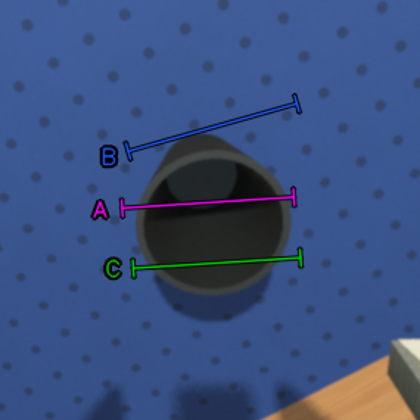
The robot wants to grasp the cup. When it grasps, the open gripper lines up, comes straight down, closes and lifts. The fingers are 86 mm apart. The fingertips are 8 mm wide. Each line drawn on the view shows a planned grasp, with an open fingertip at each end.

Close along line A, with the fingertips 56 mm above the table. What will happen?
It's held firmly, and lifts cleanly.
